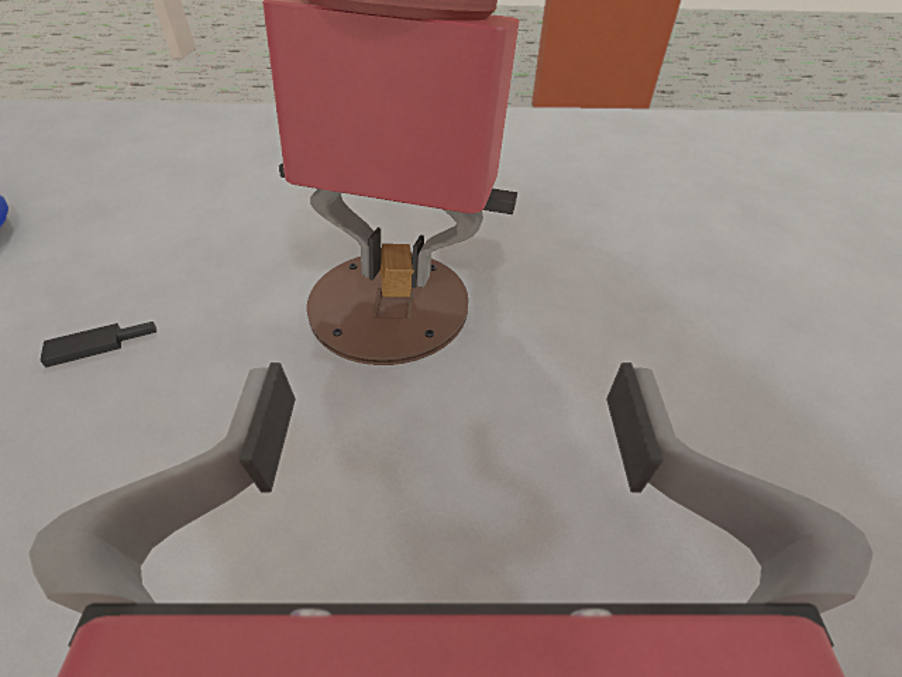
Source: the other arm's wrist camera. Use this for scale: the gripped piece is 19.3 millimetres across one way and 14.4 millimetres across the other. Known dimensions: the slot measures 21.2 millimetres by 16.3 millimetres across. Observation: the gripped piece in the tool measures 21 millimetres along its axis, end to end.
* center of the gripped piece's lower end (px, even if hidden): (394,284)
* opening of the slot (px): (393,302)
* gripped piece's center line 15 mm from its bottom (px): (396,264)
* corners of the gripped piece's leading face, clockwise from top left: (381,271), (404,272), (408,296), (383,296)
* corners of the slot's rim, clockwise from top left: (380,290), (409,290), (407,316), (376,315)
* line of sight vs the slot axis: 49 deg
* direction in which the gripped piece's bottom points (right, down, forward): [-0.18, 0.58, 0.79]
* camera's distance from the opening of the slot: 26.4 cm
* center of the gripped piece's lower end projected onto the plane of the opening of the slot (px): (395,298)
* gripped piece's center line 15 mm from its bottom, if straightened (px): (392,261)
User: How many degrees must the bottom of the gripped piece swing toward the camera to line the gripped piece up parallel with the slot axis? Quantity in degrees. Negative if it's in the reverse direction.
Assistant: +10
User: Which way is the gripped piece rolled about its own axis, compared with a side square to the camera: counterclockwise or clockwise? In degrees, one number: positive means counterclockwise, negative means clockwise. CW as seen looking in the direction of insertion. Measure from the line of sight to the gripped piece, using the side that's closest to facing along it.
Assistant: +11
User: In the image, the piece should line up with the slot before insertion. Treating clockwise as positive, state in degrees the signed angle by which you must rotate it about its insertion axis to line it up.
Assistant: +10°
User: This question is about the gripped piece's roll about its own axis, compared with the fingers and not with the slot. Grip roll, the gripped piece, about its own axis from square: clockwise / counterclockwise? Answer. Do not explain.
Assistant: counterclockwise
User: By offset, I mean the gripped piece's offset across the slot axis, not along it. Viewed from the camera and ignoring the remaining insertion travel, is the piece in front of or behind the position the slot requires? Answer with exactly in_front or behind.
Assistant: behind
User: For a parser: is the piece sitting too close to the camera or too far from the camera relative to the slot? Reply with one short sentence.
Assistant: It is too far from the camera.
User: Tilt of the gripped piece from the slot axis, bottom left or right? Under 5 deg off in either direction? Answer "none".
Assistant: left
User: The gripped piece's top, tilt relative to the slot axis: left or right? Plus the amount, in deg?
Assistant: 8 deg right
